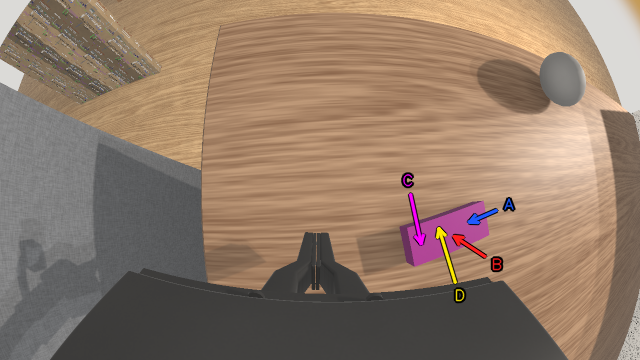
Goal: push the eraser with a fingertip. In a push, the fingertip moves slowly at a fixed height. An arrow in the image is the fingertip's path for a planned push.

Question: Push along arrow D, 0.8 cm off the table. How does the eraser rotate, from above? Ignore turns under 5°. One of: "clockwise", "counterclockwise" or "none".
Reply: clockwise
